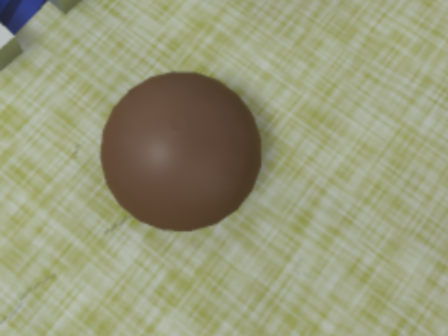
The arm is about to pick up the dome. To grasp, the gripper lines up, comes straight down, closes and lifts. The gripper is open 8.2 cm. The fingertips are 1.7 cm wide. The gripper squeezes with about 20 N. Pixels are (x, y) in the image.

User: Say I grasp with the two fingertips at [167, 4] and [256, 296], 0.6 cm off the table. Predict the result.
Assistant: It's held firmly, and lifts cleanly.
